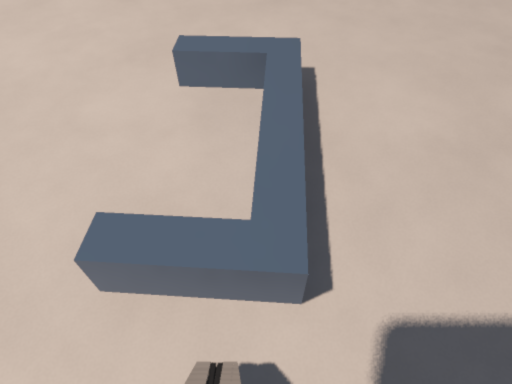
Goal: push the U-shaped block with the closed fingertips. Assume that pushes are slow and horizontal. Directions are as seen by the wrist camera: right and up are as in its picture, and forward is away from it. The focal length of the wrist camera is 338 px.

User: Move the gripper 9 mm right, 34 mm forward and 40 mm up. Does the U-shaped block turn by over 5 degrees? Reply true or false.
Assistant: false

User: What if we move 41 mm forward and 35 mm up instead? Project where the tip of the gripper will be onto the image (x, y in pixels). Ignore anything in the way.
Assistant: (230, 216)

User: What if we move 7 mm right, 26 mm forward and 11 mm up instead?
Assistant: (250, 295)

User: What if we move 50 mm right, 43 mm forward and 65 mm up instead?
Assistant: (368, 132)

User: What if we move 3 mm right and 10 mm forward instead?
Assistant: (232, 356)
